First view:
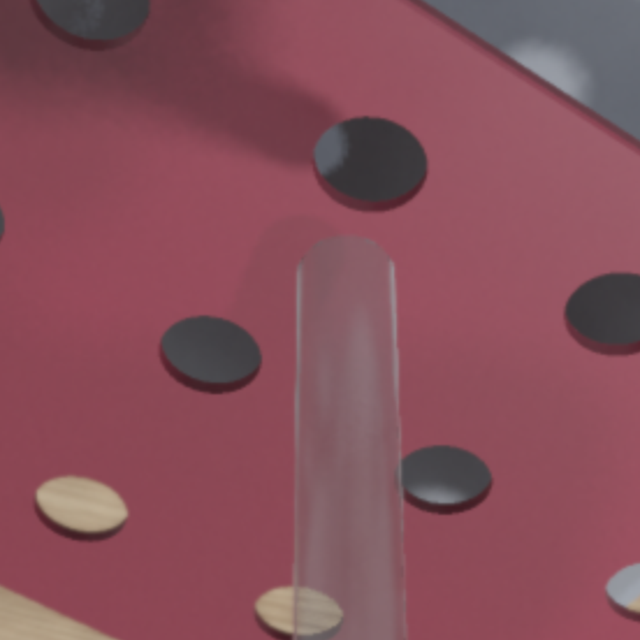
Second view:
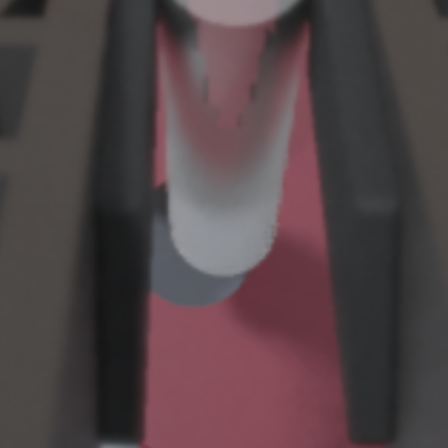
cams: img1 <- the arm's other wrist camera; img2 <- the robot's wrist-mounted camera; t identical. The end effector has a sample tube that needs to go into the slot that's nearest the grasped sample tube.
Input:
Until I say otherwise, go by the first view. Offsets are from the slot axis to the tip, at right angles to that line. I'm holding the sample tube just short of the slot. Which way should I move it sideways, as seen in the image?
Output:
Right.

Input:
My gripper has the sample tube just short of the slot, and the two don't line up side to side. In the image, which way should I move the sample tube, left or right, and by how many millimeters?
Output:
Right, 1.1 mm

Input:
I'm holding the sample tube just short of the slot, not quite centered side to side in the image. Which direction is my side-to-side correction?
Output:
Rightward.

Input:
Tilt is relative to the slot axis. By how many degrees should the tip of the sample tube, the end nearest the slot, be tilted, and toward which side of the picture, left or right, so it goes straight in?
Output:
6° to the right

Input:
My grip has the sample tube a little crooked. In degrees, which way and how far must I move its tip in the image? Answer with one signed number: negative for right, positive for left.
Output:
-6°

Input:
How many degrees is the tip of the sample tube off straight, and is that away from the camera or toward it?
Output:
5°, toward the camera

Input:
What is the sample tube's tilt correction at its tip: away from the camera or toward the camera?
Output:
The tip needs 5° away from the camera.

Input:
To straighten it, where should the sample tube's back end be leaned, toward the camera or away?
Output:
It should be leaned toward the camera.
